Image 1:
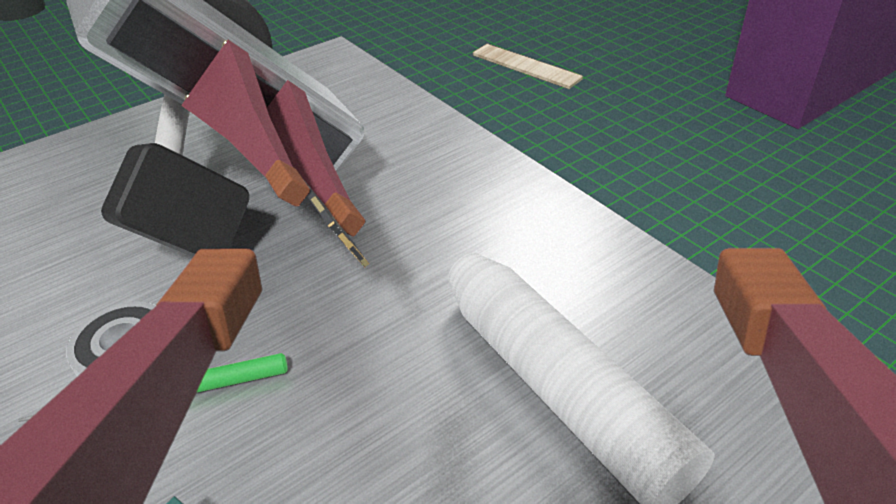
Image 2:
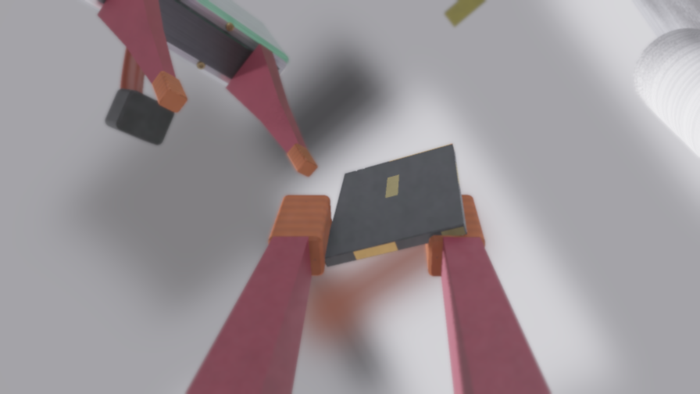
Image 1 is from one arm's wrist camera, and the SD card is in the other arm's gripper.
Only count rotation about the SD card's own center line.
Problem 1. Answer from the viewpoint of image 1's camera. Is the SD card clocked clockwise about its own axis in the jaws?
yes
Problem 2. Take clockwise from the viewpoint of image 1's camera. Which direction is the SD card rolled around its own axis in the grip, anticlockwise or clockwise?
clockwise
